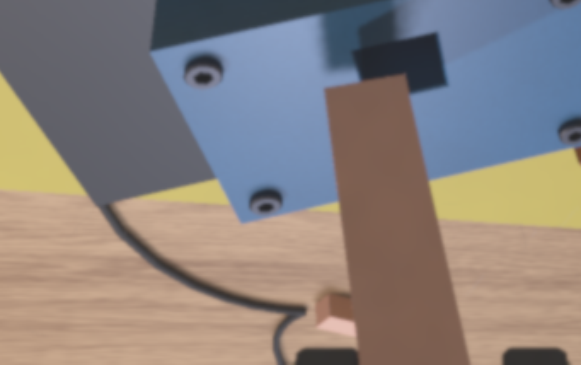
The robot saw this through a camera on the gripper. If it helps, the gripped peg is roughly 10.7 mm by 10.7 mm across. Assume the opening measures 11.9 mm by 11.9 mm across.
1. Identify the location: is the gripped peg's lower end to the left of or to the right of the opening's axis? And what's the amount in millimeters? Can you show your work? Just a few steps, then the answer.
Tip at (366, 104), opening at (401, 69)
Gap along the axis ≈ 6.3 mm
Pushed straight in, it lands at (361, 68)
Its miss has a component of 39.4 px to the left
Scale that way ≈ 7.08 px/mm
Offset = 39.4 / 7.08 = 5.6 mm
So: left, 5.6 mm
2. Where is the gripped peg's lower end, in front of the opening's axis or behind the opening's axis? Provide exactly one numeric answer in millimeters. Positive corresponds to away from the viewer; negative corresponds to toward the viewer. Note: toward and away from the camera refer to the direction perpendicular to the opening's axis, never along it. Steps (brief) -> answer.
Tip at (366, 104), opening at (401, 69)
Gap along the axis ≈ 6.3 mm
Pushed straight in, it lands at (361, 68)
Its miss has a component of 7.7 px toward the viewer
Scale that way ≈ 4.55 px/mm
Offset = 7.7 / 4.55 = 1.7 mm
So: -1.7
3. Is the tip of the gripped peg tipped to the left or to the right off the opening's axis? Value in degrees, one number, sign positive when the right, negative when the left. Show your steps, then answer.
Tip at (366, 104)
30 mm back along its center line: (406, 330)
If it were straight, that would be at (395, 333)
The difference has a component of 10.9 px to the right
At about 9.34 px/mm, that's 10.9 / 9.34 = 1.2 mm
Its rear end leans asin(1.2 / 30) = 2° that way, so its tip points to the left
So: -2
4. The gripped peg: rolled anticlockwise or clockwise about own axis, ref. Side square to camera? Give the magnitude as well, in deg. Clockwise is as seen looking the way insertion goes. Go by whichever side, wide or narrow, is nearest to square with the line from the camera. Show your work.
Across its tip, its midline runs from (326, 111) to (405, 98)
Square to the camera, that would run from (326, 113) to (405, 96)
So it's rolled about 3° clockwise
So: clockwise, 3°
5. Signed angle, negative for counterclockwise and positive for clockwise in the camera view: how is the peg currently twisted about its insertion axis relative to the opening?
8°
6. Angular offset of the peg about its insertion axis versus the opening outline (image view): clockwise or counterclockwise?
clockwise
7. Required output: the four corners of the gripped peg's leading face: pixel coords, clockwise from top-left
(323, 86), (404, 72), (406, 122), (329, 136)
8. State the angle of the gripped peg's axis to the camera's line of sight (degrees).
53°
